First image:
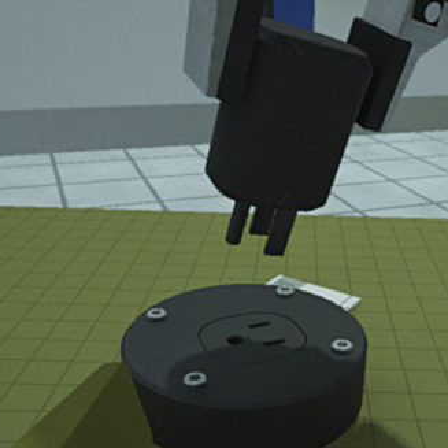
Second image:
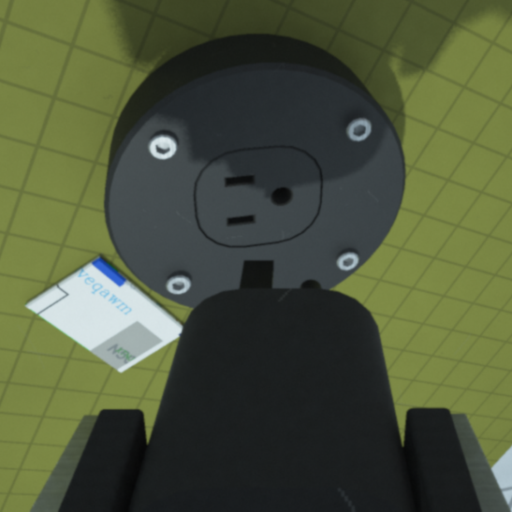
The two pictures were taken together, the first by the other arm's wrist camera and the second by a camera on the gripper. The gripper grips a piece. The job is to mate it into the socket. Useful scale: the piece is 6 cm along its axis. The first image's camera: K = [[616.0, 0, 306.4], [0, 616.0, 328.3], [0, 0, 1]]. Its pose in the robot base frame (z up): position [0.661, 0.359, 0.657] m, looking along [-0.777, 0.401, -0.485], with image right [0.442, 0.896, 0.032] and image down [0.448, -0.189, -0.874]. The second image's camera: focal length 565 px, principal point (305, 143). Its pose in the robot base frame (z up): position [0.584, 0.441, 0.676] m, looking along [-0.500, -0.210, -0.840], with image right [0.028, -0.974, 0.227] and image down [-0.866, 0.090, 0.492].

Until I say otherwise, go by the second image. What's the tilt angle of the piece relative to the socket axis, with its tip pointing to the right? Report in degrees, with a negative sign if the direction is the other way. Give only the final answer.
10

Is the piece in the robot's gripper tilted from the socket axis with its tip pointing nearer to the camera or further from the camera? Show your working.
If it were straight, the piece would be seen about 46° from end-on
It's seen about 34° from end-on
Its rear end leans 46 - 34 = 12° nearer to the camera, so its tip points further from the camera
Final answer: further

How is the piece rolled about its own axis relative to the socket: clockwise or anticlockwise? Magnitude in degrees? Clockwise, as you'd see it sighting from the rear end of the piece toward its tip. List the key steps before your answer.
Across its tip, its midline runs from (245, 287) to (321, 287)
Matched to the socket, that would run from (245, 287) to (321, 287)
So it's rolled about 0°
Final answer: 0 degrees
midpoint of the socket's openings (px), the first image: (252, 336)
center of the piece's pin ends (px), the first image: (250, 243)
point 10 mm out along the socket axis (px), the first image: (252, 309)
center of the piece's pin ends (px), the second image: (283, 287)
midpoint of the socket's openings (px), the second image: (259, 198)
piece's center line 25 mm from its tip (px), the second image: (279, 371)
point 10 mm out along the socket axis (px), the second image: (266, 222)
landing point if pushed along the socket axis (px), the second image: (260, 202)
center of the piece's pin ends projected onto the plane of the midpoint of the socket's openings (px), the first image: (251, 334)
